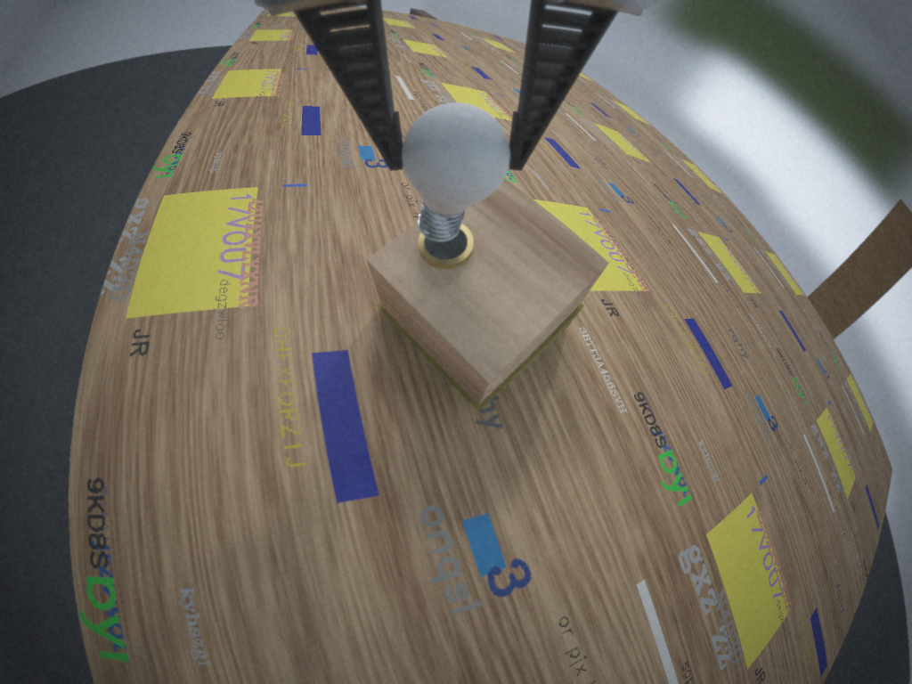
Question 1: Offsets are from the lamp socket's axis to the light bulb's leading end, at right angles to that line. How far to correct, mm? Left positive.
-2.7 mm
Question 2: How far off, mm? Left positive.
2.7 mm
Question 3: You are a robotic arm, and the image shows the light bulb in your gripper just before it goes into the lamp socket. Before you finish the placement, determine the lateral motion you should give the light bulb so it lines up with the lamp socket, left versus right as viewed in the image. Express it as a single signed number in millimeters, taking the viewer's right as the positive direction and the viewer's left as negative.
+2.7 mm
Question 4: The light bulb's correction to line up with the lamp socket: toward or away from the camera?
Toward
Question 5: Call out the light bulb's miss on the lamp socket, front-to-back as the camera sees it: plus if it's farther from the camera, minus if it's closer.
+3.9 mm
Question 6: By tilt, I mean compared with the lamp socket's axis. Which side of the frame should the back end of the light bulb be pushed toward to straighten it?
Left
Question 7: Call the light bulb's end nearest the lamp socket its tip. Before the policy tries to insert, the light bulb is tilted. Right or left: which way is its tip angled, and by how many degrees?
Left, 9 degrees
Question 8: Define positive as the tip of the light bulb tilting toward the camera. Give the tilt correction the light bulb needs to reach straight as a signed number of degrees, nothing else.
-2
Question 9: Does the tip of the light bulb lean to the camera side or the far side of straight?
It leans to the camera side, by 2°.
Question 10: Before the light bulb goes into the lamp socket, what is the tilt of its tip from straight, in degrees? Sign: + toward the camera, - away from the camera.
+2°
